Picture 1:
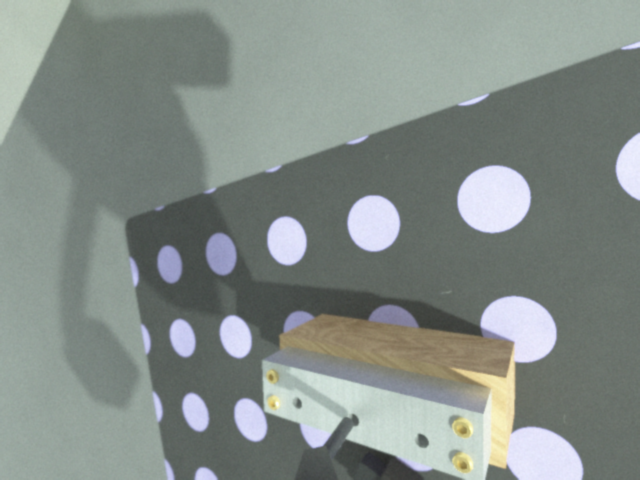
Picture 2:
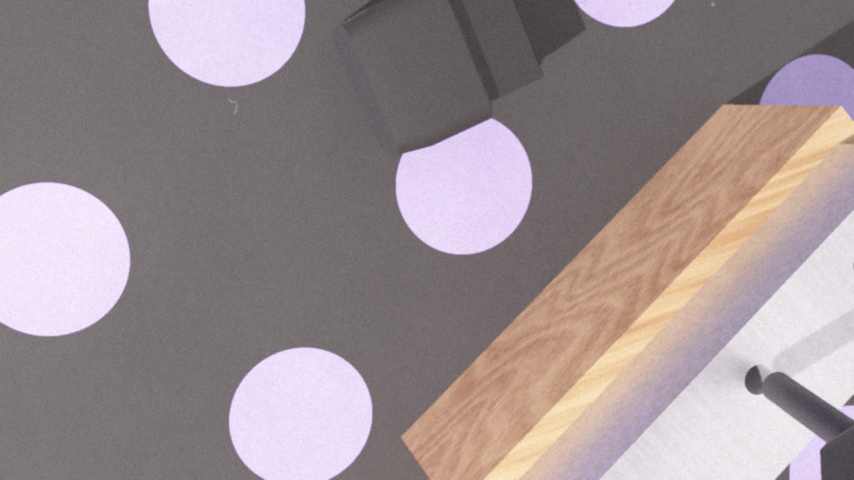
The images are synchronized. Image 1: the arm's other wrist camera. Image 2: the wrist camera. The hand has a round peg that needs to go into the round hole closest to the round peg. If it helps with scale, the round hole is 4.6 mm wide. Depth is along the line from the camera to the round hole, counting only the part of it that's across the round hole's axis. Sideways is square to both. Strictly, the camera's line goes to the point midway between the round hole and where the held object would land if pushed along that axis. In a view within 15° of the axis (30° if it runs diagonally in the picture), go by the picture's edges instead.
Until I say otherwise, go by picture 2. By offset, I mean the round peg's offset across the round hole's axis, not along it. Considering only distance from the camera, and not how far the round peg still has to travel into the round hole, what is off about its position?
It is too far from the camera
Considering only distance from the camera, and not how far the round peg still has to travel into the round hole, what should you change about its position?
Move it closer to the camera
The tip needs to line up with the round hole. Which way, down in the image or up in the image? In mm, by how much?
Down, 0.3 mm
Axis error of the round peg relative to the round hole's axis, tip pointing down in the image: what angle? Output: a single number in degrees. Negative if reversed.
-6
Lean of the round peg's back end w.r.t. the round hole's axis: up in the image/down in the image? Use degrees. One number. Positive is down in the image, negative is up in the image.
+6
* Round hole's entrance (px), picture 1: (353, 420)
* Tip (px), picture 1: (347, 422)
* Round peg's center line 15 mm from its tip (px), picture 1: (330, 448)
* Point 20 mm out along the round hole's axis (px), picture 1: (323, 453)
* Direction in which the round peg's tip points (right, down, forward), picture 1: [0.43, -0.07, 0.90]
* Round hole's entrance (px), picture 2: (758, 379)
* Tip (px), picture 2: (774, 385)
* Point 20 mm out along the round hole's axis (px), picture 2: (846, 421)
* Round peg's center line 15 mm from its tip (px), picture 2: (833, 426)
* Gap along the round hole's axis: 3.1 mm
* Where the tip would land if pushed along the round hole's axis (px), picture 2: (762, 379)
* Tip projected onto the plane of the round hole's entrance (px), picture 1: (352, 418)
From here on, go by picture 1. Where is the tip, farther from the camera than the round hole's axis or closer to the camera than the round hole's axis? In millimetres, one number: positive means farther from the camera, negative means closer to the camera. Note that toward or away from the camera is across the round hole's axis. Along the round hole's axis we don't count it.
-0.1
